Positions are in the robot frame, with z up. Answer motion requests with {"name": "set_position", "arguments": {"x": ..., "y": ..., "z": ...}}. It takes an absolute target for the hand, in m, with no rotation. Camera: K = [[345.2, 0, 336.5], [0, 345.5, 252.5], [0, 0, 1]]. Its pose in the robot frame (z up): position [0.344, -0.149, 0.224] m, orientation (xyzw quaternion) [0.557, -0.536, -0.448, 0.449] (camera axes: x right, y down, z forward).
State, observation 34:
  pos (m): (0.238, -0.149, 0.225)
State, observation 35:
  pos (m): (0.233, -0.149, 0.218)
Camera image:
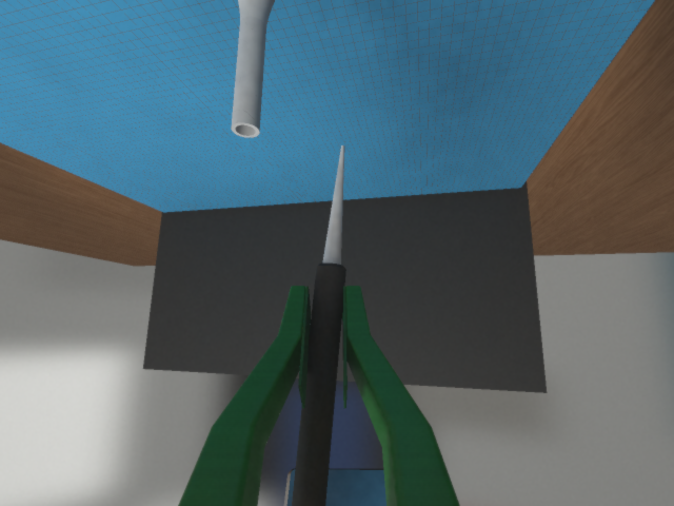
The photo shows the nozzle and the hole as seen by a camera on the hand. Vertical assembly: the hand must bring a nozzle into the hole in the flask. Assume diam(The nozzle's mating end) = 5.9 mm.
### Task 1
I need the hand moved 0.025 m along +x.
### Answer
{"name": "set_position", "arguments": {"x": 0.258, "y": -0.149, "z": 0.218}}

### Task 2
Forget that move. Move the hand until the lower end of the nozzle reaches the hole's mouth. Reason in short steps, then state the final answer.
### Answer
Now at (0.233, -0.149, 0.218)
Move by (-0.002, 0.034, -0.006)
x: 0.233 - 0.002 = 0.231
y: -0.149 + 0.034 = -0.115
z: 0.218 - 0.006 = 0.212
Final answer: {"name": "set_position", "arguments": {"x": 0.231, "y": -0.115, "z": 0.212}}
